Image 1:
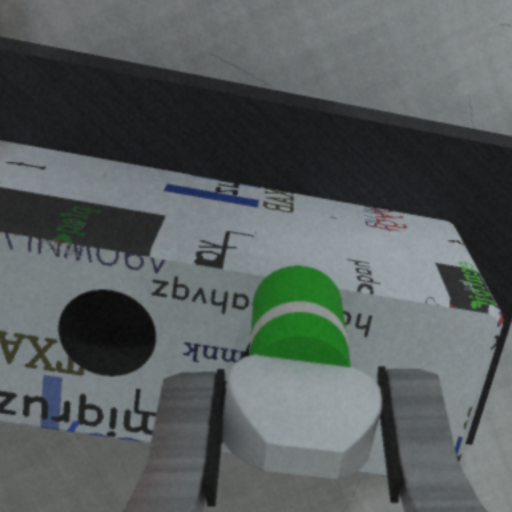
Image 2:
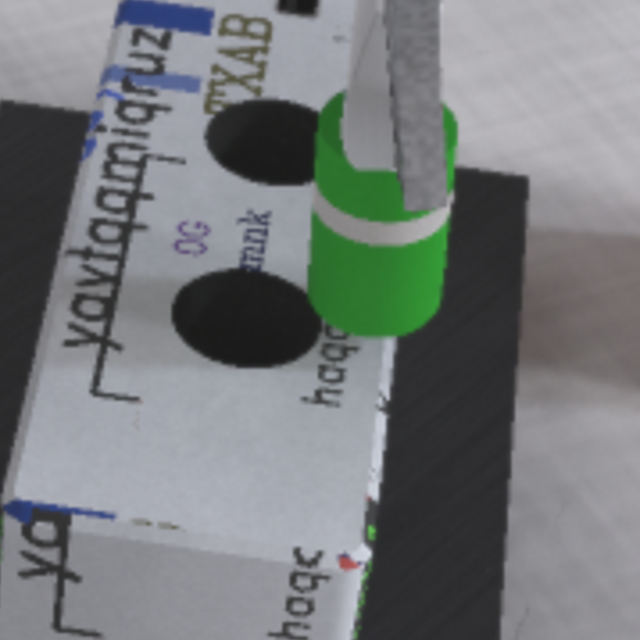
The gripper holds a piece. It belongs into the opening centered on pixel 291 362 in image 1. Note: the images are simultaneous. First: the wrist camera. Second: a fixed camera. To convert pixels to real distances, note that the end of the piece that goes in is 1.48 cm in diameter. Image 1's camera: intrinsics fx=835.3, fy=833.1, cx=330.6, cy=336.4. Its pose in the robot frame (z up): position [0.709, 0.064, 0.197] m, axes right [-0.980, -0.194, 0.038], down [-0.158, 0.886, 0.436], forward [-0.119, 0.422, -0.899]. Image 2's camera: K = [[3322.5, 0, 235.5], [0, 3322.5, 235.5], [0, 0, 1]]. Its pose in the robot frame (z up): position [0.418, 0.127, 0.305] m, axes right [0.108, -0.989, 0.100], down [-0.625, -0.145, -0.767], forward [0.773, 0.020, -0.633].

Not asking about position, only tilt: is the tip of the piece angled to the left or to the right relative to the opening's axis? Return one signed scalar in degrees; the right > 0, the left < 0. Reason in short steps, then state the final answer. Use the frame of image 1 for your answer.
Tip at (297, 303)
30 mm back along its center line: (301, 405)
If it were straight, that would be at (297, 393)
The difference has a component of 3.3 px to the right
At about 7.42 px/mm, that's 3.3 / 7.42 = 0.4 mm
Its tail end leans asin(0.4 / 30) = 1° that way, so its tip points to the left
So: -1

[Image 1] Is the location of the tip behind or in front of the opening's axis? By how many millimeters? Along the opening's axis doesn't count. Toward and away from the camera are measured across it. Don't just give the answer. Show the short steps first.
Image 1: tip at (297, 303), opening at (291, 362)
Image 2: tip at (373, 295), opening at (246, 317)
Let g be the gap along the axis, d the offset away from image 1's camera, and s the offset to the right in image 1
s ≈ 1.0 mm
In image 1 it looks -9.8 mm out along the axis: 0.46 g + 0.89 d - 0.01 s = -9.8
In image 2 it looks 4.4 mm out along the axis: 0.76 g - 0.1 d - 0.64 s = 4.4
Solving: g = 4.9 mm, d = -13.5 mm
So: In front, 13.5 mm

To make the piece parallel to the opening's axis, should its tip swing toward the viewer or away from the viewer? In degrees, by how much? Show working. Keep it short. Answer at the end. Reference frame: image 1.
Tip at (297, 303)
30 mm back along its center line: (301, 405)
If it were straight, that would be at (297, 393)
The difference has a component of 12.4 px away from the viewer
At about 6.41 px/mm, that's 12.4 / 6.41 = 1.9 mm
Its tail end leans asin(1.9 / 30) = 4° that way, so its tip points toward the viewer
So: Away, 4°
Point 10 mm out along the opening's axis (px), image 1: (291, 390)
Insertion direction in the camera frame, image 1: [-0.04, -0.44, 0.90]
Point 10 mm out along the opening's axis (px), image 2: (255, 249)
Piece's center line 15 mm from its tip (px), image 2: (382, 191)
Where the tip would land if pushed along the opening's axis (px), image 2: (368, 328)
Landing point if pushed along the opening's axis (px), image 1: (297, 292)
